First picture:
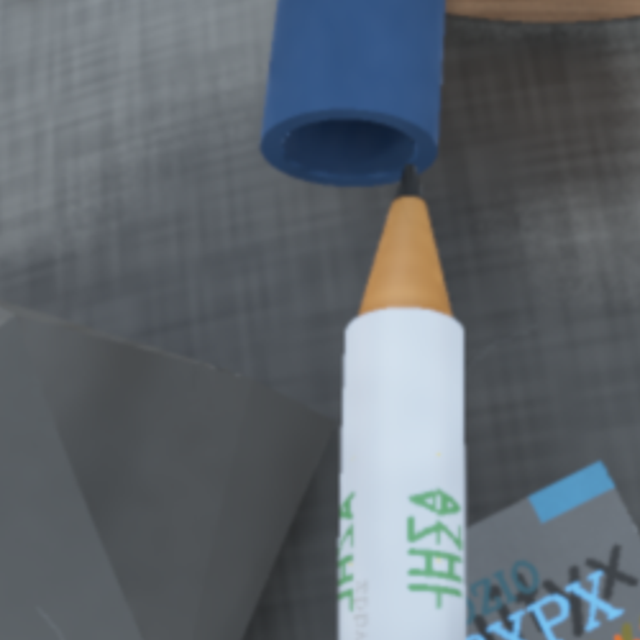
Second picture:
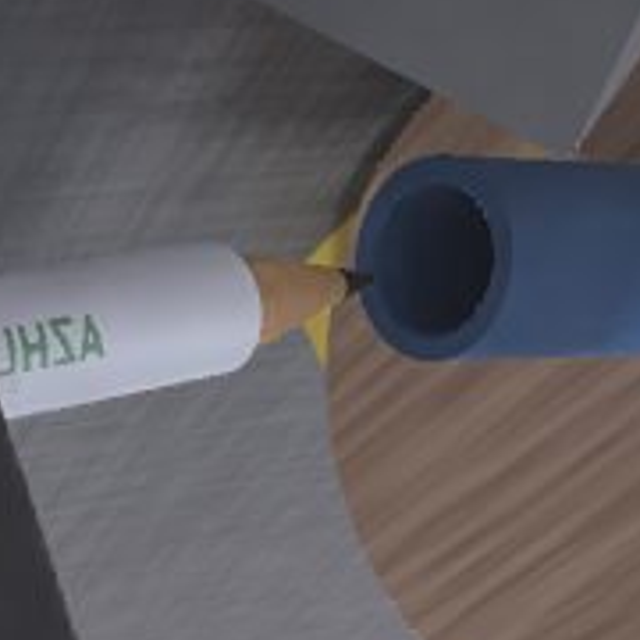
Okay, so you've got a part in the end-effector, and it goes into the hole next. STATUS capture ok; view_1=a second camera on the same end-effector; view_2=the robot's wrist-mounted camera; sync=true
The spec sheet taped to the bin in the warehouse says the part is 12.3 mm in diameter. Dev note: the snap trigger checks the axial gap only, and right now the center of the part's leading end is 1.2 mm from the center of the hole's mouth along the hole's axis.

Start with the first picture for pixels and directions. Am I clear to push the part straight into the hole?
Not yet. Swing the part's back end 8 degrees farther from the camera, pivoting on its leading end. Shift the part 7.0 mm left and 1.0 mm closer to the camera. Then slide it straight in.
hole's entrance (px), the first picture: [348, 150]
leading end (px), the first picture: [410, 166]
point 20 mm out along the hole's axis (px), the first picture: [338, 318]
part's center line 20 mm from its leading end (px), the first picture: [405, 324]
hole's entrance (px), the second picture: [430, 258]
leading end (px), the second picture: [369, 278]
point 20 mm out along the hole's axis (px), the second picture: [273, 257]
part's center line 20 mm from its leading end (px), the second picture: [222, 306]
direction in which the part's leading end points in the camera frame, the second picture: [0.83, -0.17, 0.53]
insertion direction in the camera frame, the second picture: [0.87, -0.04, 0.50]
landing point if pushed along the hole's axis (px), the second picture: [378, 278]
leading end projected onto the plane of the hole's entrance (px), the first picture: [410, 157]
